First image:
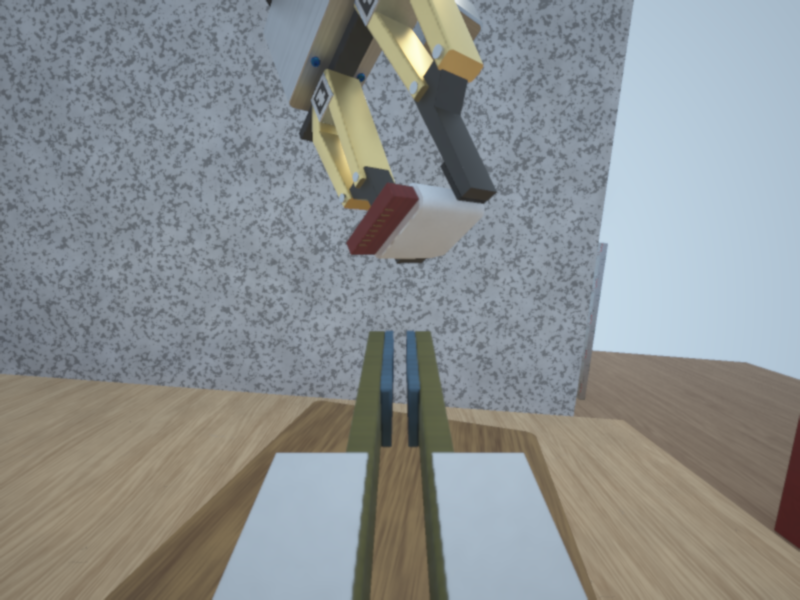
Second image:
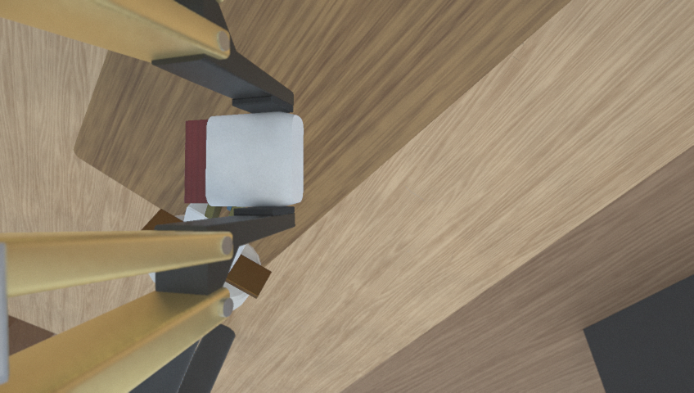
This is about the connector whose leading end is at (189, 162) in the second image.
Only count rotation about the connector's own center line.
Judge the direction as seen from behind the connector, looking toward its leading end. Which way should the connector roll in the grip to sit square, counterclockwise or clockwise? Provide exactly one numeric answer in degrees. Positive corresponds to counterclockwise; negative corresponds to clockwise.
2
